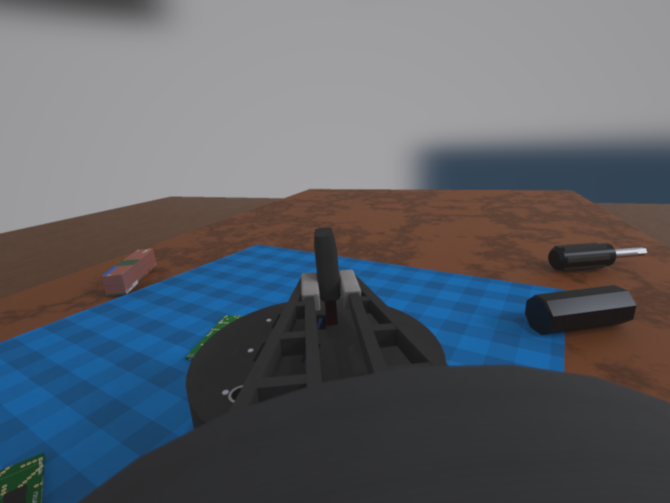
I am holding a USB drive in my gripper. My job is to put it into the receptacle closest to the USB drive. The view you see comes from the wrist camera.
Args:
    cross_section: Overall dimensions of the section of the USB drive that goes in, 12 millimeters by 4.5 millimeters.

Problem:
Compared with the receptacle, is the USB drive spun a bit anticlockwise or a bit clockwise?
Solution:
anticlockwise
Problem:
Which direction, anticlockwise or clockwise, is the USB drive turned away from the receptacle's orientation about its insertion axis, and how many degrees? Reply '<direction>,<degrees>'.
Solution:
anticlockwise,12
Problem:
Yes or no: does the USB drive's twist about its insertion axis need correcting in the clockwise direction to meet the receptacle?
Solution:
Yes
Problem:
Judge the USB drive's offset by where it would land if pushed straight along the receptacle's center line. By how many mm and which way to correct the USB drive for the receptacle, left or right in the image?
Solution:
4.6 mm left
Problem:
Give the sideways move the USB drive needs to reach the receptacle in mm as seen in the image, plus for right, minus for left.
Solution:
-4.6 mm
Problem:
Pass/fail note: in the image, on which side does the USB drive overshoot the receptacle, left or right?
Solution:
Right
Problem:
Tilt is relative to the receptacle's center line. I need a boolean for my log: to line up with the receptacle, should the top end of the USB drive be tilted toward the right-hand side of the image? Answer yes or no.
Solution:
yes
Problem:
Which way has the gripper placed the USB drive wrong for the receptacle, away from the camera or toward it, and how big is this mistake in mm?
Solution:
Toward the camera, 2.5 mm.
